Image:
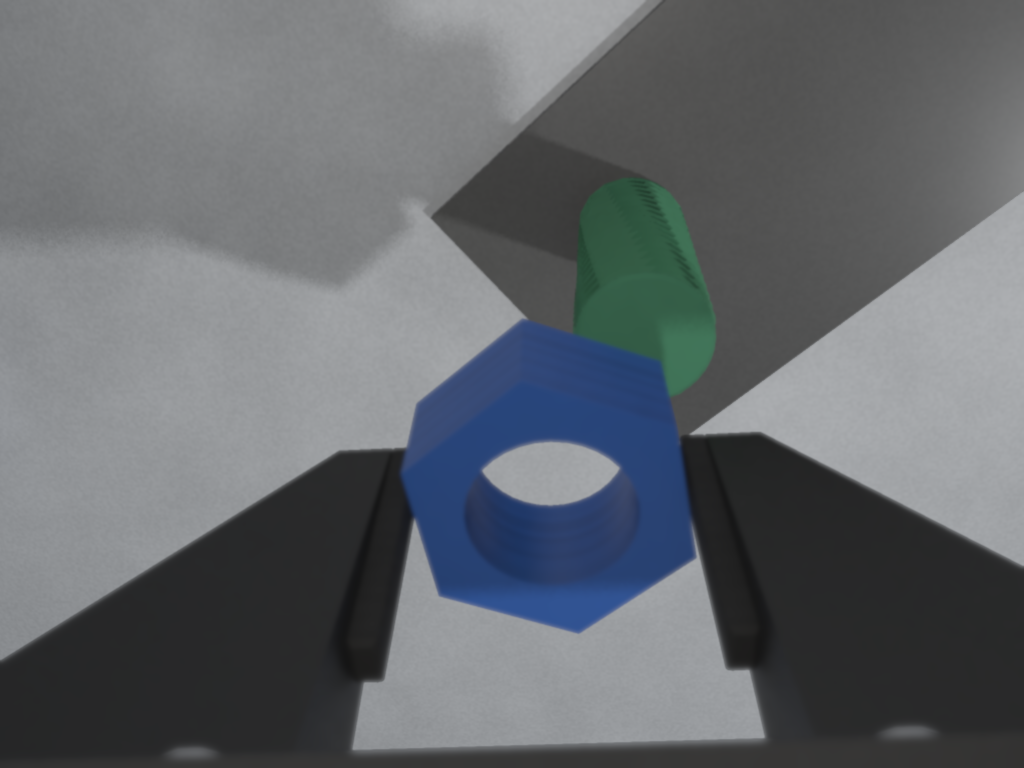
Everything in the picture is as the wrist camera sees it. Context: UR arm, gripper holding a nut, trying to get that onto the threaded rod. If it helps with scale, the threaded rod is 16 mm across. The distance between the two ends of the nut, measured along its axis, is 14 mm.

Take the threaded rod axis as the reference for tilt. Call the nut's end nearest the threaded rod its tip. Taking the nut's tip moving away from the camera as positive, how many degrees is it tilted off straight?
-3°

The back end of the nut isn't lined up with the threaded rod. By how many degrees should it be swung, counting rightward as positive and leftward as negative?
-3°

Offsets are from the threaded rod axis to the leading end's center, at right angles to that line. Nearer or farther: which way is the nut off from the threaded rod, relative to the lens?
Farther

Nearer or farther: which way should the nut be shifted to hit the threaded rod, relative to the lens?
Nearer

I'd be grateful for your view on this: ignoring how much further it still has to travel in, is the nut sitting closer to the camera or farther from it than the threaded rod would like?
farther

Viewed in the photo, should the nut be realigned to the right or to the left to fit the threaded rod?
Right
